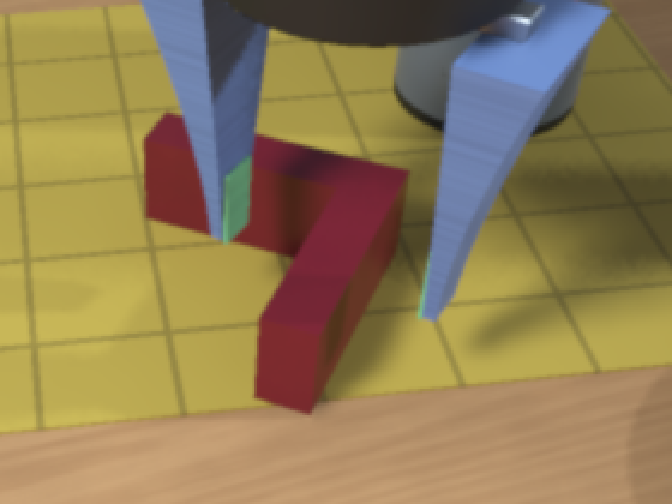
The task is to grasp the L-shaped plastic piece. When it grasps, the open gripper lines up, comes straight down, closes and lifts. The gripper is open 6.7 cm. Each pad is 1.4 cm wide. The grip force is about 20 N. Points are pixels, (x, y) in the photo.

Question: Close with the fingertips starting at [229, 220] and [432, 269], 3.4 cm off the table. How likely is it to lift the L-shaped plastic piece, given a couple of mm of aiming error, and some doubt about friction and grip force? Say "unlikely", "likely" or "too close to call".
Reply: too close to call
